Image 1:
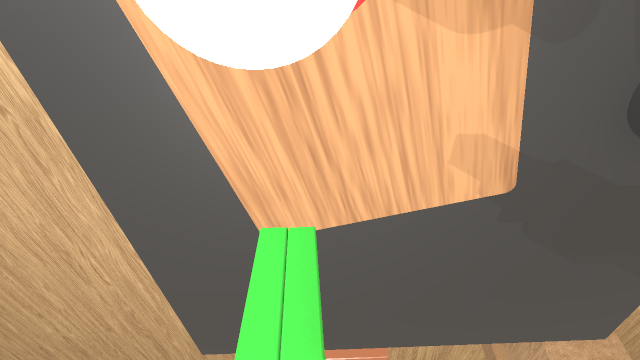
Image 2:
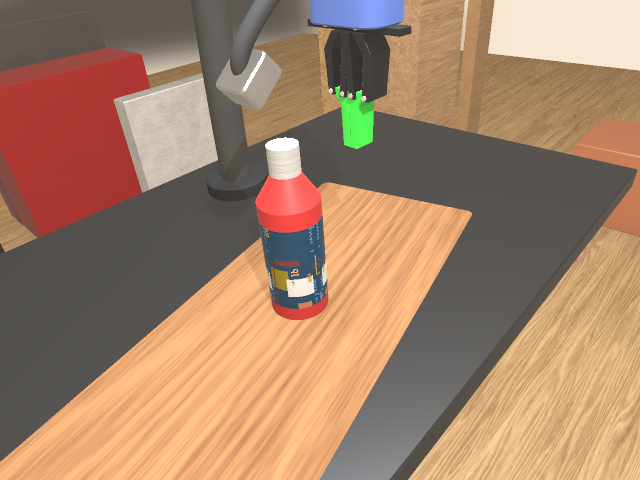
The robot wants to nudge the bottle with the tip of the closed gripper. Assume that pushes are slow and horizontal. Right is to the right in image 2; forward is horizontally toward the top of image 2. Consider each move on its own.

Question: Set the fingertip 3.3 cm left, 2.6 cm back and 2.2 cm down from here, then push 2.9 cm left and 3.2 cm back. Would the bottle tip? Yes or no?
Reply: Yes

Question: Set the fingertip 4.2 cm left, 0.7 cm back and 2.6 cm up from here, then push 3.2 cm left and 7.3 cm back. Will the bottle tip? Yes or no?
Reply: Yes

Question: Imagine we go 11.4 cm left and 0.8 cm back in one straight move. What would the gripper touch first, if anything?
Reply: Nothing

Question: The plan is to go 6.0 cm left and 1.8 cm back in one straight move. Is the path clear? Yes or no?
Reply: Yes
